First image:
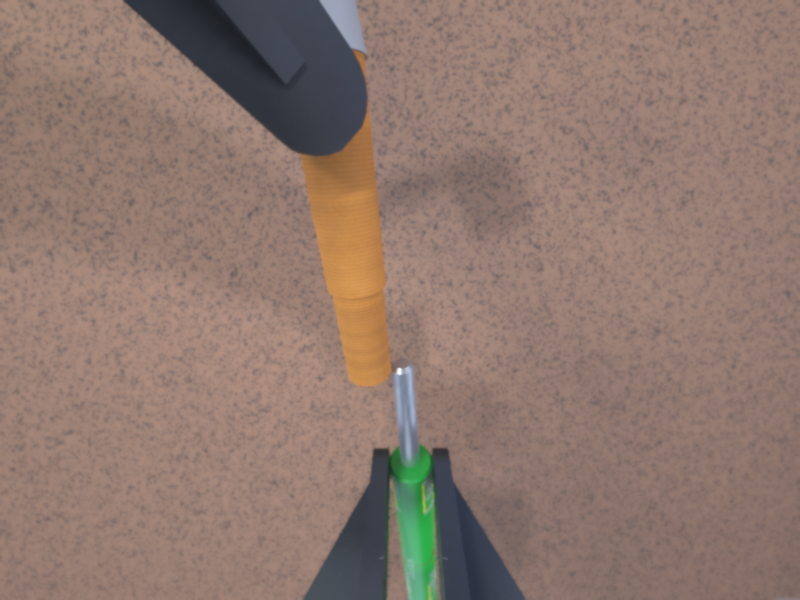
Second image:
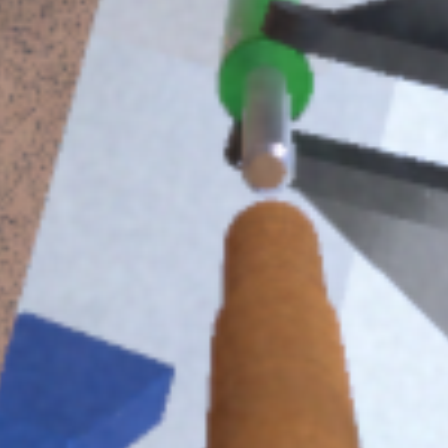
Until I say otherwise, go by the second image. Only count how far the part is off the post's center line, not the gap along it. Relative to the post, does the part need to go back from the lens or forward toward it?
Forward toward the lens, 7.4 mm.
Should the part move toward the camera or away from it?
toward
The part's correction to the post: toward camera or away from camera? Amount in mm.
Toward camera, 7.4 mm.
